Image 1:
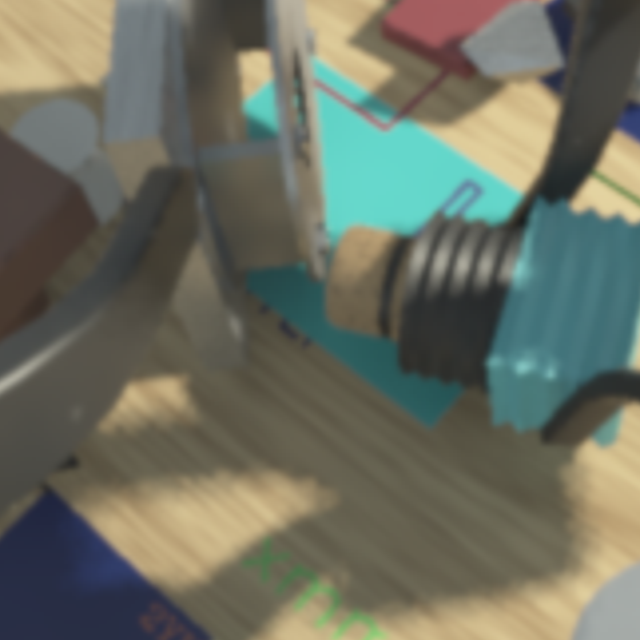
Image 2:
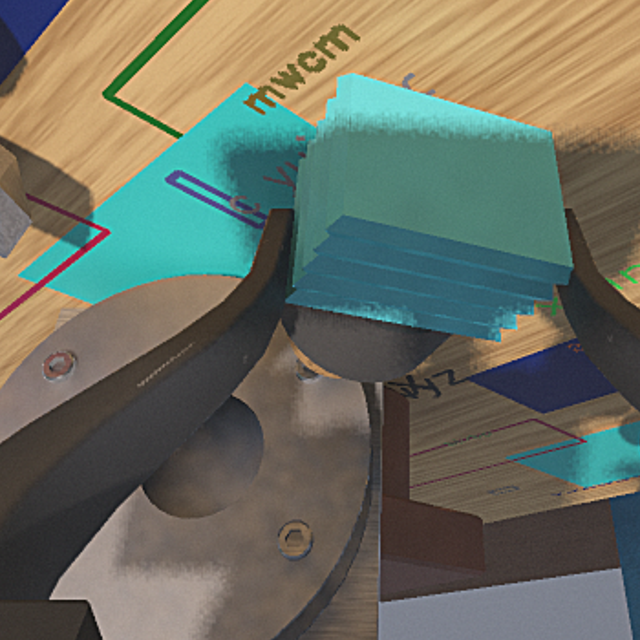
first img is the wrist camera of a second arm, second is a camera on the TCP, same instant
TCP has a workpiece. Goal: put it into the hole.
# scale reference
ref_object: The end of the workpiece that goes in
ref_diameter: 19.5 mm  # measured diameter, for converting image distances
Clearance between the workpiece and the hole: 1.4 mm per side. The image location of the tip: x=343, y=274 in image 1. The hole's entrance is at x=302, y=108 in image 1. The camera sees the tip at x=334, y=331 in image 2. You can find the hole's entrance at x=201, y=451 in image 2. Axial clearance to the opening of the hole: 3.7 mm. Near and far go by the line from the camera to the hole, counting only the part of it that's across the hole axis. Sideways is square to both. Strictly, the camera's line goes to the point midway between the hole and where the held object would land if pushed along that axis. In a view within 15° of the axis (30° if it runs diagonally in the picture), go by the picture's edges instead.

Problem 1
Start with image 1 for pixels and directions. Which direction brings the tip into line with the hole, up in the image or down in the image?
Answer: Up
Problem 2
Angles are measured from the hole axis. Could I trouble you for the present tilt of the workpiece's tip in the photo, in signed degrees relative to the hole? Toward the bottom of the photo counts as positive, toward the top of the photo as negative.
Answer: -17.4°
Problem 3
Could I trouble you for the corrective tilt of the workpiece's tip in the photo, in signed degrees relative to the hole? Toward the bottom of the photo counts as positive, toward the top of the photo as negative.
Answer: +17.4°
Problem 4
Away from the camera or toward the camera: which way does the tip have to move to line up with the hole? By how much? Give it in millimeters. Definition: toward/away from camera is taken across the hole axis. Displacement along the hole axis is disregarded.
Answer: Toward, 5.0 mm
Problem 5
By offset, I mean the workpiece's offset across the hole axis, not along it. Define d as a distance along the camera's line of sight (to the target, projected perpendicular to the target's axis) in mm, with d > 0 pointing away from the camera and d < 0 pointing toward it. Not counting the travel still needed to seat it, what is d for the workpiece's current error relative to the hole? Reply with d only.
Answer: 5.0
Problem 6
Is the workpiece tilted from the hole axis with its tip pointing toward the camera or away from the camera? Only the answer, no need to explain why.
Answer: Away
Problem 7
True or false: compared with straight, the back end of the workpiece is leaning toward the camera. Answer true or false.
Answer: true
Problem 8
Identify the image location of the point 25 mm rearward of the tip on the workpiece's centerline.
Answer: x=472, y=303
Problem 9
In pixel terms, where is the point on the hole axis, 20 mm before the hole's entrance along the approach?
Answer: x=411, y=96
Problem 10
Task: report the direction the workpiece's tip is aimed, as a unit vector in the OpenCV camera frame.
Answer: [-0.97, -0.19, 0.13]
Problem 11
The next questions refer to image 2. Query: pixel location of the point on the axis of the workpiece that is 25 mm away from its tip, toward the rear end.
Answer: x=380, y=271
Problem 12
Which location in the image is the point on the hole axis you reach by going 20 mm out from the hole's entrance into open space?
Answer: x=172, y=411
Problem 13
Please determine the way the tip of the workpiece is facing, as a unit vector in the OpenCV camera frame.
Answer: [-0.38, 0.55, 0.74]
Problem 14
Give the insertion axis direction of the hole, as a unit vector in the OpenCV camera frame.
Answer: [0.00, 0.62, 0.79]
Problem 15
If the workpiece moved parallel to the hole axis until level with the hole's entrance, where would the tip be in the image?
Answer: x=335, y=339
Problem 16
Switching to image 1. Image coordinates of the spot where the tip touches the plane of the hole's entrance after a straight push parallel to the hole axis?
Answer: x=323, y=276
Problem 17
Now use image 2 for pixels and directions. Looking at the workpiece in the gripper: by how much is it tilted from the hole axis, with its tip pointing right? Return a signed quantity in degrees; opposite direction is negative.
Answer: -19.4
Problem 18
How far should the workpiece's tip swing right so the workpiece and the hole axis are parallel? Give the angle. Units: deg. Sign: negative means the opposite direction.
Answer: 19.4
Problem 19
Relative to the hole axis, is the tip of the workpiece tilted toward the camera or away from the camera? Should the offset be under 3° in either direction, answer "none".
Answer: Away
